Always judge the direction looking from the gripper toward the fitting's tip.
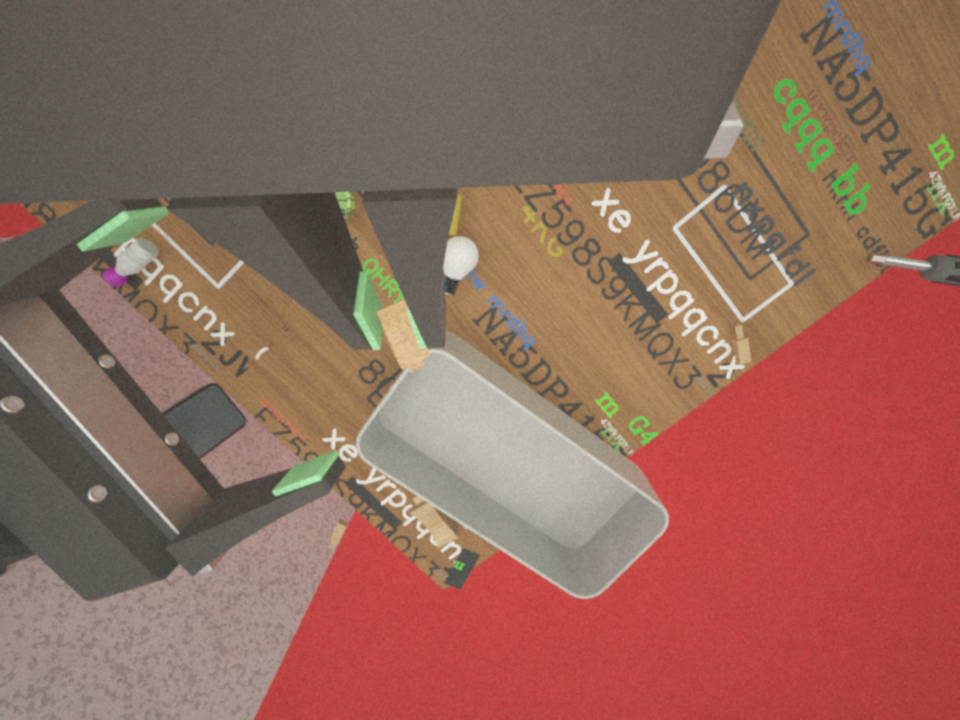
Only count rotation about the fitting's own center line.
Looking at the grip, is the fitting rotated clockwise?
no
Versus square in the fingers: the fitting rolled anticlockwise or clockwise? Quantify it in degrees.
28° anticlockwise
